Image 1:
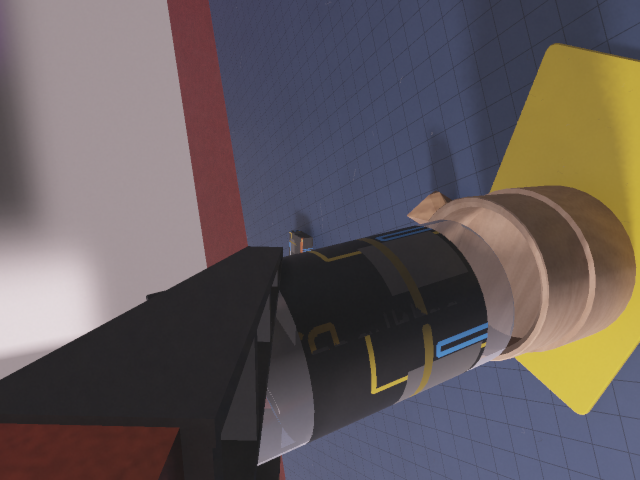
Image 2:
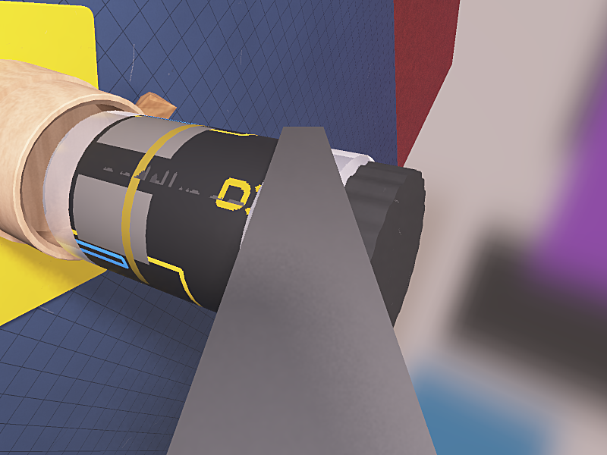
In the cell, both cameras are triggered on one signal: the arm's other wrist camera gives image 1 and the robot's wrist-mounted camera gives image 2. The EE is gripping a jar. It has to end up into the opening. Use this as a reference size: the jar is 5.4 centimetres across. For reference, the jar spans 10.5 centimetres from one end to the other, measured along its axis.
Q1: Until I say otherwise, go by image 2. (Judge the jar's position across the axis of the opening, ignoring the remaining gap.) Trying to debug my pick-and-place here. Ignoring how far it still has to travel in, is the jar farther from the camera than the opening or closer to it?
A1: Closer

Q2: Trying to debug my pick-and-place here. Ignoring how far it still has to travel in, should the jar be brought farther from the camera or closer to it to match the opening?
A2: Farther

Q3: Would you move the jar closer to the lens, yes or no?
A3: No

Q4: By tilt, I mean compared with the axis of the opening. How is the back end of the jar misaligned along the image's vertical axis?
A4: Tilted up

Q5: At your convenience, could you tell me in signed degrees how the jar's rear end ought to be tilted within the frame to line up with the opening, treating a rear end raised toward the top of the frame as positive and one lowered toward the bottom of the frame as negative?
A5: -5°

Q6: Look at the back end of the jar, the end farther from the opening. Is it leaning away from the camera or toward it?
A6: Toward it

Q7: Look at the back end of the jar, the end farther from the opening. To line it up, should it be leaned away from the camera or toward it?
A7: Away

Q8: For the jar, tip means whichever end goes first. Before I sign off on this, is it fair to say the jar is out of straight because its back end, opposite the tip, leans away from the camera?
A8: No
